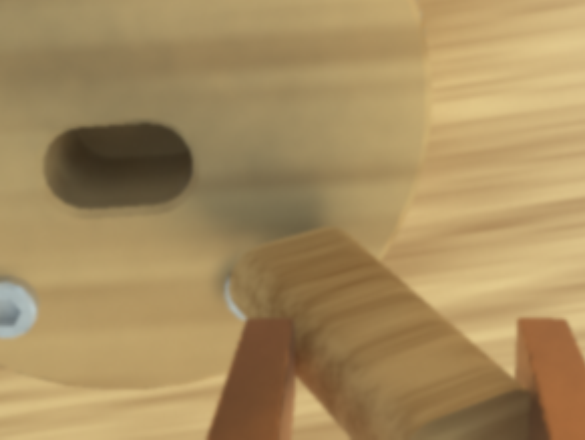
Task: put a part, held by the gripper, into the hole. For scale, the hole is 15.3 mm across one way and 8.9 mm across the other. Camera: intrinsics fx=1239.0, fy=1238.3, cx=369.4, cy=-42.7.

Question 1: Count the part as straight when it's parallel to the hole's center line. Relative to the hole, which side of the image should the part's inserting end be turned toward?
Right
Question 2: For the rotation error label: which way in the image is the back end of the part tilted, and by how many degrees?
Right, 29.3°
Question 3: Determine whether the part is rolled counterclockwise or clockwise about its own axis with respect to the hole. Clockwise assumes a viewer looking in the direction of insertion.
clockwise
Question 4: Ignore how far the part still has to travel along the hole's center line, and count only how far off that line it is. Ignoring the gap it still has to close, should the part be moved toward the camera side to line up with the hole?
Yes
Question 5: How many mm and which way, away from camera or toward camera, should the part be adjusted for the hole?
1.9 mm toward the camera.
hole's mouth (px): (116, 169)
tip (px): (293, 269)
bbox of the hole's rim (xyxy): [41, 125, 192, 212]
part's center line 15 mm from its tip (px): (371, 347)
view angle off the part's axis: 39.1 deg
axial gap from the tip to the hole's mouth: 7.3 mm
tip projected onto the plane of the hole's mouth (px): (297, 236)
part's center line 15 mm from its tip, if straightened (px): (283, 351)
